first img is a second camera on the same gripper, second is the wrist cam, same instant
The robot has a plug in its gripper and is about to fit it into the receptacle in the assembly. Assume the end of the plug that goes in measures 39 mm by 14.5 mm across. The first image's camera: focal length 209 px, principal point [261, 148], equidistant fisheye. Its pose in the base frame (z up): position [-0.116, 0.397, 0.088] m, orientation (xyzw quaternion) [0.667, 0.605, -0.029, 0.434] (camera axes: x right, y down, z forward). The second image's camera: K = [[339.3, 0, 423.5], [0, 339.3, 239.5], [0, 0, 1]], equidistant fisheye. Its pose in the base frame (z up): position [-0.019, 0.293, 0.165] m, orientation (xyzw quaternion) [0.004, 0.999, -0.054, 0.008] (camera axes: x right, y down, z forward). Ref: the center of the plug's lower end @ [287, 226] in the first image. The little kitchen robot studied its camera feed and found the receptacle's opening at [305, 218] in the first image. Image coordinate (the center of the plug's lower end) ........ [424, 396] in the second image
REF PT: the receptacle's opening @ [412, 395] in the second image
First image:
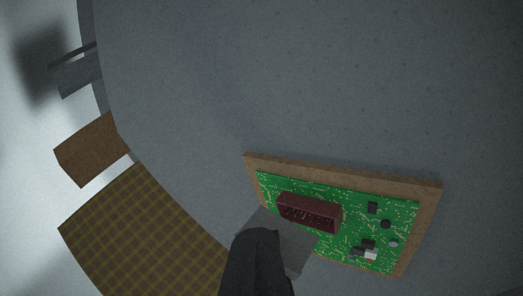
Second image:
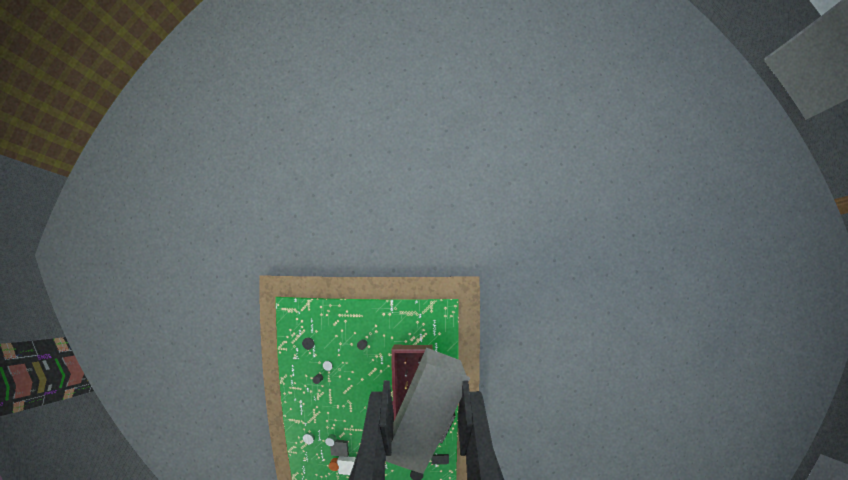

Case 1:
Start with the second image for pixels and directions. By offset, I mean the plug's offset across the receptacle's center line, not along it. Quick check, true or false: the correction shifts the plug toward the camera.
False

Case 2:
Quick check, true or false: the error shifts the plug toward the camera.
True

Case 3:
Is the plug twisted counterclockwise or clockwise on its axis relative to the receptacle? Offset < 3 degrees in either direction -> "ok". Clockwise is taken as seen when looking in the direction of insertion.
clockwise

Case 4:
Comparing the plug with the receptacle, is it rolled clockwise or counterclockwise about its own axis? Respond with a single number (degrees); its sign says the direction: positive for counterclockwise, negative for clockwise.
-22.6

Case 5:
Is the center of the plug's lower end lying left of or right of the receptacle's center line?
right

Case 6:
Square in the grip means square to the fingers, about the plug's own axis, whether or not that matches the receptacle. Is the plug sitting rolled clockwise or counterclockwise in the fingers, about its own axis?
clockwise

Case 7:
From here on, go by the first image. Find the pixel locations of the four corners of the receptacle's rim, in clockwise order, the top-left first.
[276, 203], [333, 219], [334, 233], [281, 217]

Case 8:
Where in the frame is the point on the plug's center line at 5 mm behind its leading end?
[283, 232]

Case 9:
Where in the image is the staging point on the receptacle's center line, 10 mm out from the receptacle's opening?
[297, 230]

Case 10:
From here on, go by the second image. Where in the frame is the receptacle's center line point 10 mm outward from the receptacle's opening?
[411, 403]

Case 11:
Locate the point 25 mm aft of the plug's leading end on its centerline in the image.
[425, 422]

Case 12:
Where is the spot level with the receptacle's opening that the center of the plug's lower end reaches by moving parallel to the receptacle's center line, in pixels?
[425, 386]

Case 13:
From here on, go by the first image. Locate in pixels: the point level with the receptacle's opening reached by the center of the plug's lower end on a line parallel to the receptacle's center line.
[297, 211]
